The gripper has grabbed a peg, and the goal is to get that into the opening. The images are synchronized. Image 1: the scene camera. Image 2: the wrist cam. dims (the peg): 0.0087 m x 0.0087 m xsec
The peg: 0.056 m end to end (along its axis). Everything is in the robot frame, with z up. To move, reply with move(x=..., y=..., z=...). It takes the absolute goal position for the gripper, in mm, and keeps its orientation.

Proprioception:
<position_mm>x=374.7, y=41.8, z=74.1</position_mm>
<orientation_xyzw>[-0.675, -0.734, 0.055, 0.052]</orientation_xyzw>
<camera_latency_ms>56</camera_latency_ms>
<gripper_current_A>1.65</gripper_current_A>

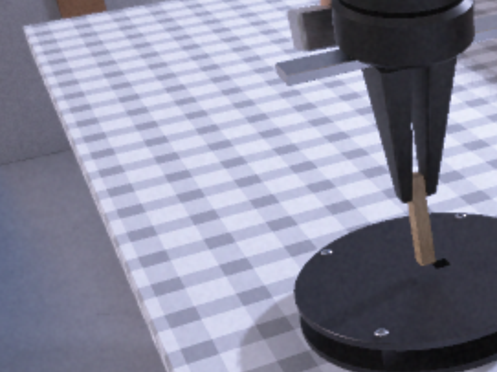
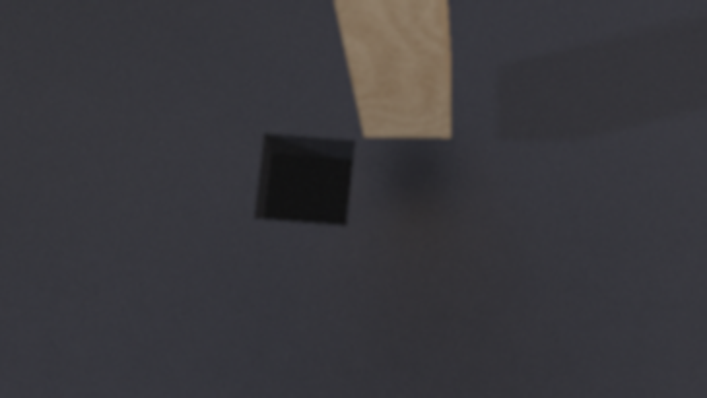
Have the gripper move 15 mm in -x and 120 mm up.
move(x=359.7, y=41.8, z=194.1)
